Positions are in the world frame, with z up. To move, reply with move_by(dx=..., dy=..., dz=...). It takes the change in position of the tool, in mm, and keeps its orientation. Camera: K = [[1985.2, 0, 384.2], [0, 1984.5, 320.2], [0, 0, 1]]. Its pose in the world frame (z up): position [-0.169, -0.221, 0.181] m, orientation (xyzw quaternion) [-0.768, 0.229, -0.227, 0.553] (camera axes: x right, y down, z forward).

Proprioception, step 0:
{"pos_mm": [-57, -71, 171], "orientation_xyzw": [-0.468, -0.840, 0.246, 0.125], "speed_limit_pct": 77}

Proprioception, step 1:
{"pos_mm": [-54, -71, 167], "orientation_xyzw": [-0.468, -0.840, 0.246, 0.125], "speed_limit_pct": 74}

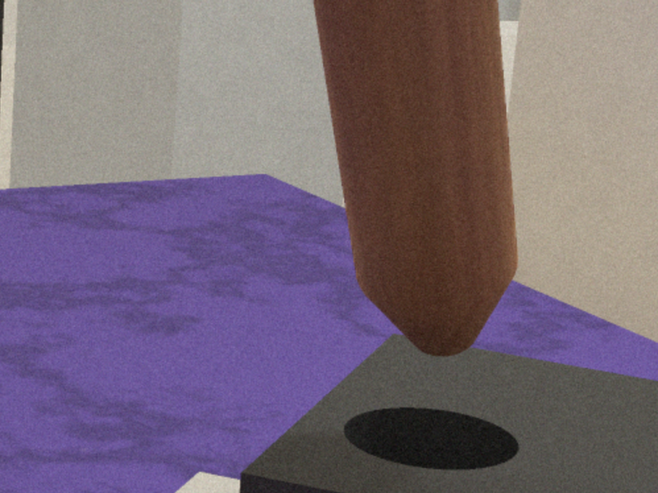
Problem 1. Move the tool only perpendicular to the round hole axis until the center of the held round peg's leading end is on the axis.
move_by(dx=-1, dy=0, dz=0)
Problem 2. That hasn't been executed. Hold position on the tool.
move_by(dx=0, dy=0, dz=0)
